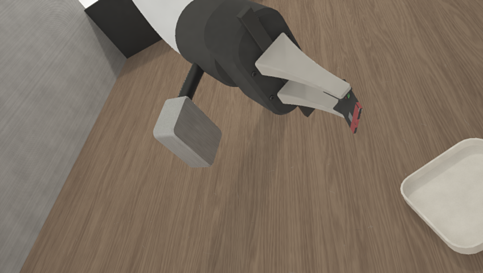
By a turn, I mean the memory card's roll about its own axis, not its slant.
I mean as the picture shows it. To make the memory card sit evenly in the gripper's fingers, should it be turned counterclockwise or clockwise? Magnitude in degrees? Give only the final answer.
counterclockwise, 28°
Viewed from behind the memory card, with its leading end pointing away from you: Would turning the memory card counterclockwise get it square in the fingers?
no
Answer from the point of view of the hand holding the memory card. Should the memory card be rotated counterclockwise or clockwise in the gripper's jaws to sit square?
clockwise
